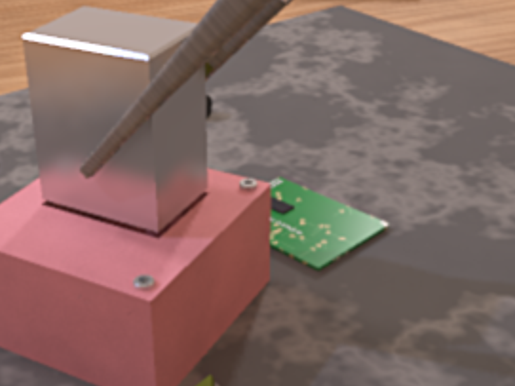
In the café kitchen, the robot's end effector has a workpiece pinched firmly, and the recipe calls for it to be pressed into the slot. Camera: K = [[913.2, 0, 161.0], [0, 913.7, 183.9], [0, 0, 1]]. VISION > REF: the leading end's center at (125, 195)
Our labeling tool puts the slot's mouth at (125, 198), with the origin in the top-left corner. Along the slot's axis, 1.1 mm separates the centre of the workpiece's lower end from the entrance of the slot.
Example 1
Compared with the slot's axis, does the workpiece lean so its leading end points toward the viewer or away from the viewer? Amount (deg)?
0°

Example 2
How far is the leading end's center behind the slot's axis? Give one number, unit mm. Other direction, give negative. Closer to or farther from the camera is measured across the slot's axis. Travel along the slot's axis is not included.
-0.1

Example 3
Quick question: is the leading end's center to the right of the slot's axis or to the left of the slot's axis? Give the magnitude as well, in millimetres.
0.0 mm

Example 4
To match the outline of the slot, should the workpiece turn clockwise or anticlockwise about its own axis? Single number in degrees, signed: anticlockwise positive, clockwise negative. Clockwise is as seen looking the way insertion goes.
0

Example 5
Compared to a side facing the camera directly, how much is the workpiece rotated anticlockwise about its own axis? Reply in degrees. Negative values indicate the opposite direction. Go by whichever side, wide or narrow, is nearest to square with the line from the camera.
-36
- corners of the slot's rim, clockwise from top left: (40, 204), (97, 164), (209, 193), (158, 238)
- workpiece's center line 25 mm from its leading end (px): (120, 125)
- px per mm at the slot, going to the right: 3.1
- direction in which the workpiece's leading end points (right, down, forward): [0.05, 0.88, 0.48]
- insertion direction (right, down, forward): [0.05, 0.88, 0.48]
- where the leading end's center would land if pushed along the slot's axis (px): (125, 198)
